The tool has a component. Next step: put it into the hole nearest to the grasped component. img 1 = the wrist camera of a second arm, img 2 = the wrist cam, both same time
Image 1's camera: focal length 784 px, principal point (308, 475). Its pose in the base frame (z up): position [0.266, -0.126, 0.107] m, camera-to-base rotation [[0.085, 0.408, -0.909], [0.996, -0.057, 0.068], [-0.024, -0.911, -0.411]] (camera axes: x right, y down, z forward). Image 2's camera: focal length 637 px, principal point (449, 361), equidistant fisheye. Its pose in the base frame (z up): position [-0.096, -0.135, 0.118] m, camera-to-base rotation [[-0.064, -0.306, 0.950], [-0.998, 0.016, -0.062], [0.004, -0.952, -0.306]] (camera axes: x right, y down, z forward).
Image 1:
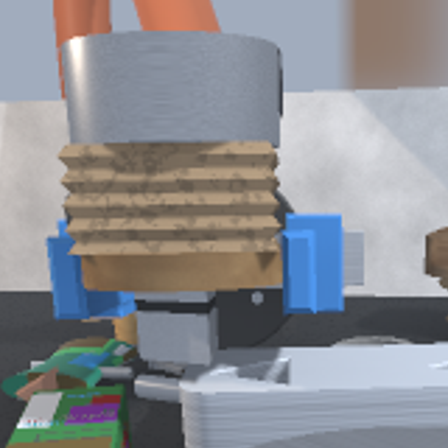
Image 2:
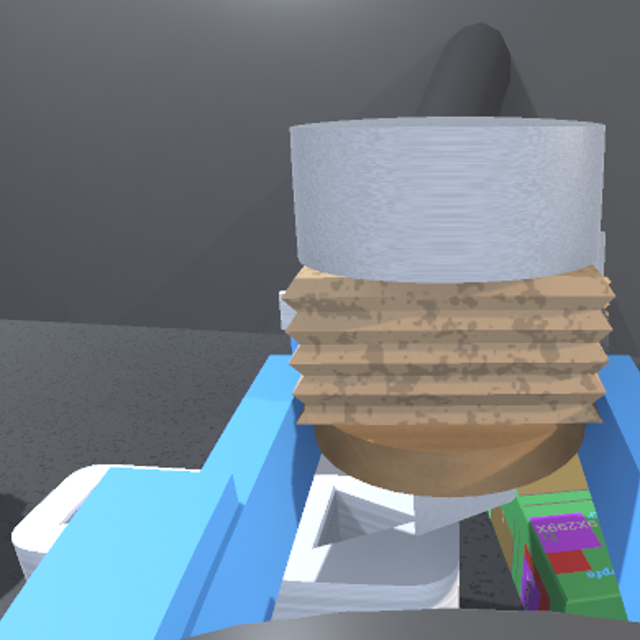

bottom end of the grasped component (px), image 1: (189, 358)
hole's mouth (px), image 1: (261, 371)
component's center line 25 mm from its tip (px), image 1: (184, 273)
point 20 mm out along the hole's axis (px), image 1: (258, 305)
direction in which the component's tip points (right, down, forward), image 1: [0.02, 0.95, 0.31]
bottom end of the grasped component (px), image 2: (450, 502)
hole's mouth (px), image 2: (358, 515)
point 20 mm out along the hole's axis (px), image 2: (353, 439)
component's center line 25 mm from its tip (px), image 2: (449, 407)
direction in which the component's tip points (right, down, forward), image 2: [0.01, 0.91, 0.41]
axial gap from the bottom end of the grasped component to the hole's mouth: 4.5 mm
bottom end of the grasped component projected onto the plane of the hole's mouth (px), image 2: (450, 518)
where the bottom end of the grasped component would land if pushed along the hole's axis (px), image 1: (190, 372)
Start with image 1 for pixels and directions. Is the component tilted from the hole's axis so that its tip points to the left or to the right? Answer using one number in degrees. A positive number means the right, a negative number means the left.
-1
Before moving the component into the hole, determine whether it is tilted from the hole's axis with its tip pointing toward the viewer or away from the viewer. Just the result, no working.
toward
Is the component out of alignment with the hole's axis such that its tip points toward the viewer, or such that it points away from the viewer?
toward
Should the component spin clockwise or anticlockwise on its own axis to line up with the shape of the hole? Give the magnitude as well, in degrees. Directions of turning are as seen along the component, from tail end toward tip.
0°
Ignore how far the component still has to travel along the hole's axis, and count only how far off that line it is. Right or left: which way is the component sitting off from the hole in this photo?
left
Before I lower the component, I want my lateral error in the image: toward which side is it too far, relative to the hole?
The left.
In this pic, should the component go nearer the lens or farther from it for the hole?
Nearer
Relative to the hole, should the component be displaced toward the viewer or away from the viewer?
Toward the viewer
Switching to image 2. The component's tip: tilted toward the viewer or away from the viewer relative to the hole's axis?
away
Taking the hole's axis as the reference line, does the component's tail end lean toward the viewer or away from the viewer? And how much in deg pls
6° toward
